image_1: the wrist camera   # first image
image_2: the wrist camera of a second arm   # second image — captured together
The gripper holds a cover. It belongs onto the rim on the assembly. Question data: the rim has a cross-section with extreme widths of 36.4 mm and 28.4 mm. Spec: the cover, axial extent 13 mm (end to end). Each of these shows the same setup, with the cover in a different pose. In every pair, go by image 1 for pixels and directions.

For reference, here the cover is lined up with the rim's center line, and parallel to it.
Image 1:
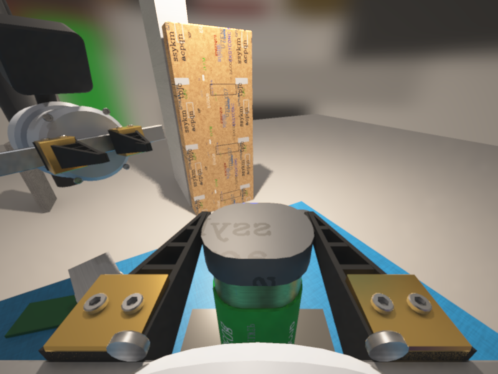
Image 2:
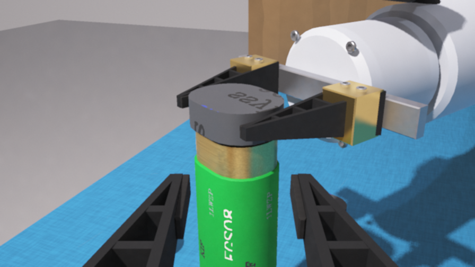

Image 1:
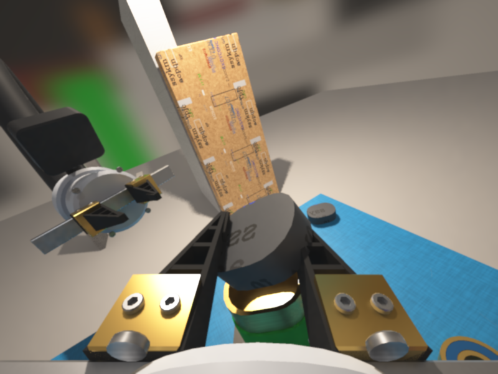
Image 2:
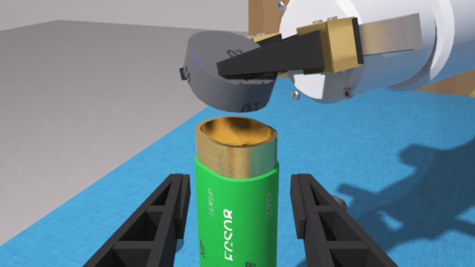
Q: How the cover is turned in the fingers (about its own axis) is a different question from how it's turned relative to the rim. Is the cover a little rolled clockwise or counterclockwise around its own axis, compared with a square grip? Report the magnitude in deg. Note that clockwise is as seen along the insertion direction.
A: Clockwise, 13°
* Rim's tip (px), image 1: [262, 281]
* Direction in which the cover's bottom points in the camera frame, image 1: [0.59, 0.69, 0.42]
